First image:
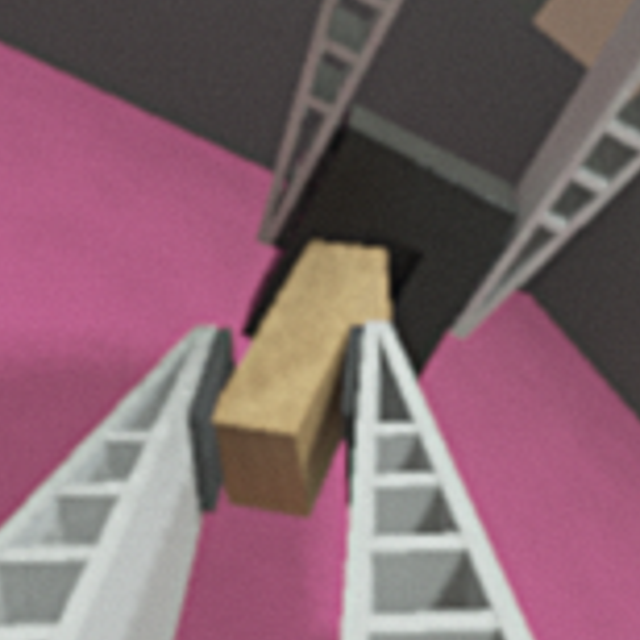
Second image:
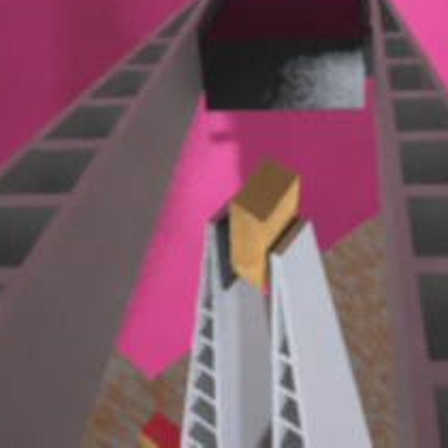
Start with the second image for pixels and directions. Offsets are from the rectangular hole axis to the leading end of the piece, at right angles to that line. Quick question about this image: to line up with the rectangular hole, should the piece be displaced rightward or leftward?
It should be displaced rightward.

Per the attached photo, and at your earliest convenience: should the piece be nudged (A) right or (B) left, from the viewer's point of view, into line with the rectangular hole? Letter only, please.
A

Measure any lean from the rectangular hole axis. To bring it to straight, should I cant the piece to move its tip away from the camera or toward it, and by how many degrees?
Tip away from the camera, 21°

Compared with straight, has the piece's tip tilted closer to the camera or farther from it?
Closer to the camera.

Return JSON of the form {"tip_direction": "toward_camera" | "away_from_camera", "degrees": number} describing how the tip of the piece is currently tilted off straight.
{"tip_direction": "toward_camera", "degrees": 21}

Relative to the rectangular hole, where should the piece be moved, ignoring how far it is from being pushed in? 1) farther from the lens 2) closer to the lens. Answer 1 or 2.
1

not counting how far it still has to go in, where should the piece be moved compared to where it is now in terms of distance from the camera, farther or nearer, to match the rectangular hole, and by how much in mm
farther, 6.2 mm

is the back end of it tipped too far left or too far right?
left
